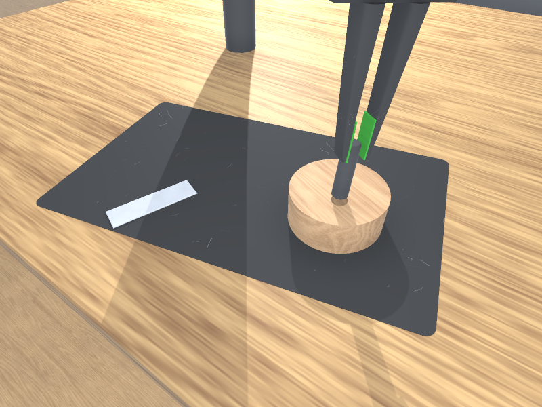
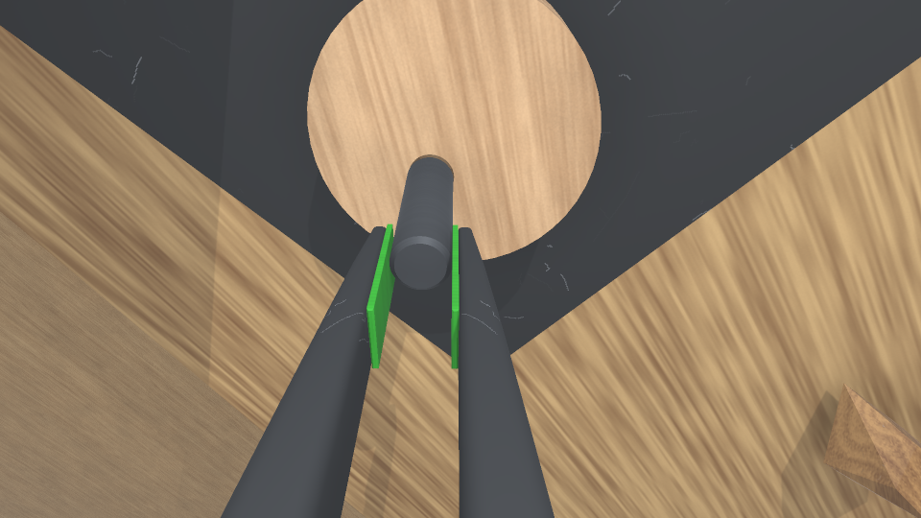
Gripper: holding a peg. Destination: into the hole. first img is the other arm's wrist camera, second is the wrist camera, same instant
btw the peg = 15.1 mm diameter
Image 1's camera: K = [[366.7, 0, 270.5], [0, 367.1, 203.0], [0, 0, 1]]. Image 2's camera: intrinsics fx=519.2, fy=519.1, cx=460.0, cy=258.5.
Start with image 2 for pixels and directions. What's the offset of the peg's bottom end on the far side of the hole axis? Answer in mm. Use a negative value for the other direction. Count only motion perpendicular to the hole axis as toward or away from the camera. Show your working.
Image 2: tip at [430, 177], hole at [431, 176]
Image 1: tip at [339, 195], hole at [339, 200]
Let g be the gap along the axis, d the offset away from image 2's camera, and s the offset to the right in image 2
s ≈ -0.2 mm
In image 2 it looks 0.6 mm out along the axis: 0.41 g + 0.91 d = 0.6
In image 1 it looks 4.2 mm out along the axis: 0.75 g - 0.64 d + 0.19 s = 4.2
Solving: g = 4.5 mm, d = -1.4 mm
Answer: -1.4
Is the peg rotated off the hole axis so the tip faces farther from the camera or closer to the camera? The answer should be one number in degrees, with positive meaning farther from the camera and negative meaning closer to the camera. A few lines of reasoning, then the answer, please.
Tip at [430, 177]
50 mm back along its center line: [421, 255]
If it were straight, that would be at [404, 257]
The difference has a component of 7.1 px closer to the camera
At about 3.42 px/mm, that's 7.1 / 3.42 = 2.1 mm
Its back end leans asin(2.1 / 50) = 2° that way, so its tip points farther from the camera
Answer: 2
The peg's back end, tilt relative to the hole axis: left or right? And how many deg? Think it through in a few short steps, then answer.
Tip at [430, 177]
50 mm back along its center line: [421, 255]
If it were straight, that would be at [404, 257]
The difference has a component of 15.7 px right
At about 4.09 px/mm, that's 15.7 / 4.09 = 3.8 mm
Its back end leans asin(3.8 / 50) = 4° that way, so its tip points left
Answer: 4° right
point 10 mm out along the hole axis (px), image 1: [340, 191]
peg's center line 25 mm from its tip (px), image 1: [344, 172]
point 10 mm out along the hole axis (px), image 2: [427, 188]
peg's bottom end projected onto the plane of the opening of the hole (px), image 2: [431, 172]
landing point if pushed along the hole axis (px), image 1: [338, 199]
